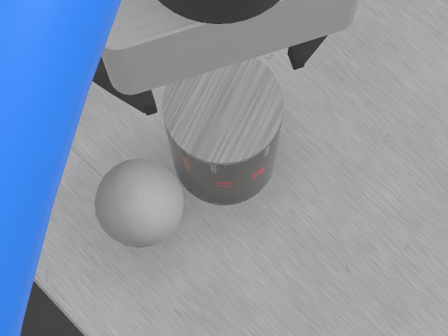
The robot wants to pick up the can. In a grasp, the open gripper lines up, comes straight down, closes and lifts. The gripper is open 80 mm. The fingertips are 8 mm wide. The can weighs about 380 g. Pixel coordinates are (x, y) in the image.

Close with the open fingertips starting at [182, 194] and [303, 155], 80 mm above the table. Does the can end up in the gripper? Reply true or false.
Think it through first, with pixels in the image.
Way in: clear.
The fingers overlap it by 30 mm from their tips.
They meet a corner or a slope.
That's too steep for friction to hold.
Answer: false
